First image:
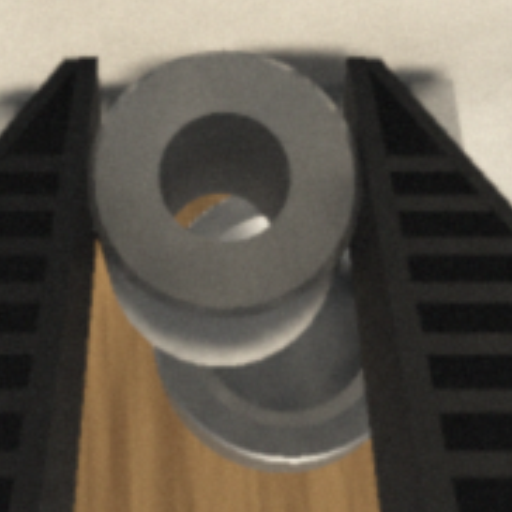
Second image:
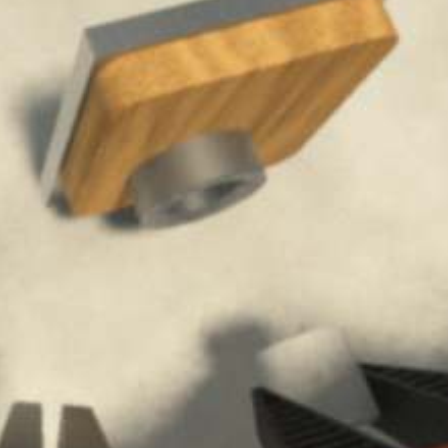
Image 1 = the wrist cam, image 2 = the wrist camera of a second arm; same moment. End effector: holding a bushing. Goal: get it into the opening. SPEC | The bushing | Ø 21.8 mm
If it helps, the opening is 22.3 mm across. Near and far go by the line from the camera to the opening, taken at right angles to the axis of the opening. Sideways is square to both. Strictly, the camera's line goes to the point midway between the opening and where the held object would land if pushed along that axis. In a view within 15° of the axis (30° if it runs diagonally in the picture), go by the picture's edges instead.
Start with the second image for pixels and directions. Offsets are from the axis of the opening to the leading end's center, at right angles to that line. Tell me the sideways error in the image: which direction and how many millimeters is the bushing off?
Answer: Right, 9 mm
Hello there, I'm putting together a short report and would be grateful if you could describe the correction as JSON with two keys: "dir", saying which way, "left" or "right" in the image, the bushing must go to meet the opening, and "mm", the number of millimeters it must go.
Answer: {"dir": "left", "mm": 9}
